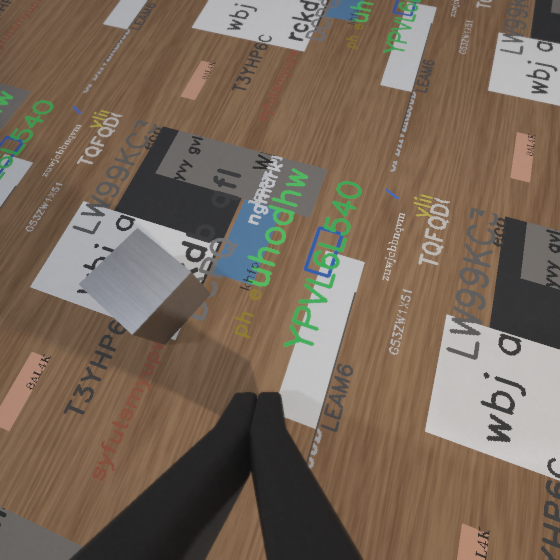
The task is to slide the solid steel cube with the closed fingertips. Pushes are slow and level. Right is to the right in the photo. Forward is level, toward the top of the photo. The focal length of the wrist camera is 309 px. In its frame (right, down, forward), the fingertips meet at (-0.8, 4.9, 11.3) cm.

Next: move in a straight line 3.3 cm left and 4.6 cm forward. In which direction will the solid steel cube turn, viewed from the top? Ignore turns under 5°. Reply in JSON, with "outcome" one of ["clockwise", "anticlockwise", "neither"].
{"outcome": "anticlockwise"}

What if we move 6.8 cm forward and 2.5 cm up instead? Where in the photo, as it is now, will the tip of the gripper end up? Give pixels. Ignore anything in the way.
(255, 217)
